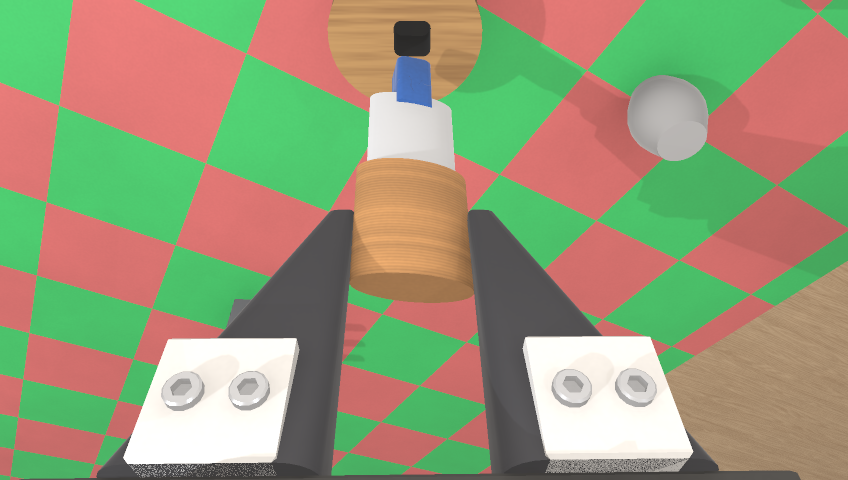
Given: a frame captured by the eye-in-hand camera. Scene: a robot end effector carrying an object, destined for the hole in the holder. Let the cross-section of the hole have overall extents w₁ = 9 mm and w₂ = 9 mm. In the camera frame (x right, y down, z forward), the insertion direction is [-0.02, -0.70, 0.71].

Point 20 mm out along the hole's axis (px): x=412, y=79
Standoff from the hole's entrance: 11.0 mm
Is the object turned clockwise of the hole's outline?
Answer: Yes.
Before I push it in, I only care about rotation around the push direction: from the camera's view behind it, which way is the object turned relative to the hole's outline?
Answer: Clockwise
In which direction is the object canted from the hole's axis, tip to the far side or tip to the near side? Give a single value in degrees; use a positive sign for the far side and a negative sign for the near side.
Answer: -11.9
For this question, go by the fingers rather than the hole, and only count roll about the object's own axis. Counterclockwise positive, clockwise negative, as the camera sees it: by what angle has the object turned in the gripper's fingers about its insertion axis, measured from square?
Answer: -13.1°
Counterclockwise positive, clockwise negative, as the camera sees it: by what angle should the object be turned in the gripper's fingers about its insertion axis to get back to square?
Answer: 13.1°
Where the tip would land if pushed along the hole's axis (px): x=410, y=48
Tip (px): x=411, y=69
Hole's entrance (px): x=412, y=39
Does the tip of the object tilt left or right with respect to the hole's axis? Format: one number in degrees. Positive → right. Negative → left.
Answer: -0.3
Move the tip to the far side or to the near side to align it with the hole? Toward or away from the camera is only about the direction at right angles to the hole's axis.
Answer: Near side
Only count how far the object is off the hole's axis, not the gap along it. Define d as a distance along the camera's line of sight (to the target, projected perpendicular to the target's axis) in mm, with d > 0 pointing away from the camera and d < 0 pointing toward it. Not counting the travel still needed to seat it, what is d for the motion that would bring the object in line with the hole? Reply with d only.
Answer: -2.4
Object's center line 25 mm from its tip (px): x=411, y=148
